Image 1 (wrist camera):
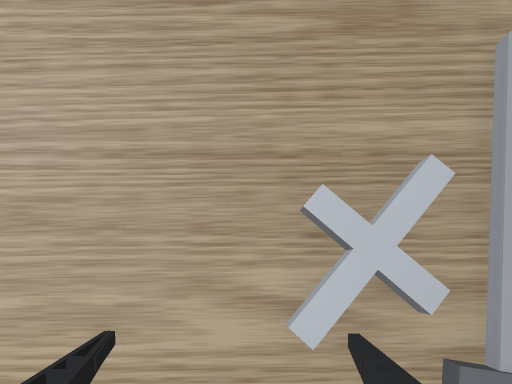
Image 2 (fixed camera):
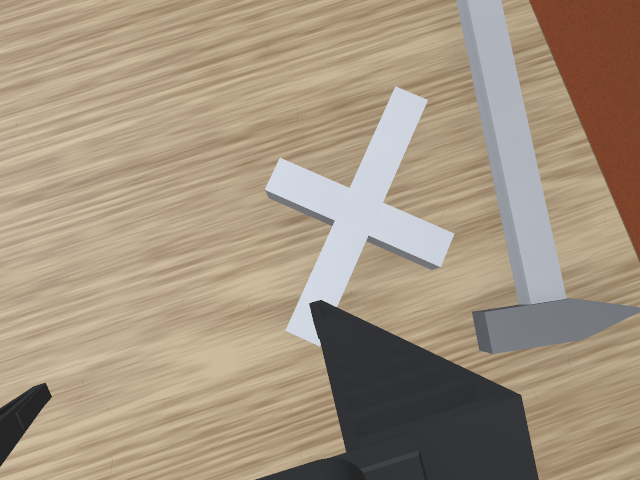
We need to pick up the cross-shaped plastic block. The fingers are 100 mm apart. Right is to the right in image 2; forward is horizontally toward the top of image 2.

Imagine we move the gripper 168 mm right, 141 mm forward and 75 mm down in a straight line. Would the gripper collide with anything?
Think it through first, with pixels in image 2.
Path of the gripper's tip: [181, 349] to [527, 81]
Height above the table: 110 mm to 36 mm
Nothing is in the way.
Answer: No
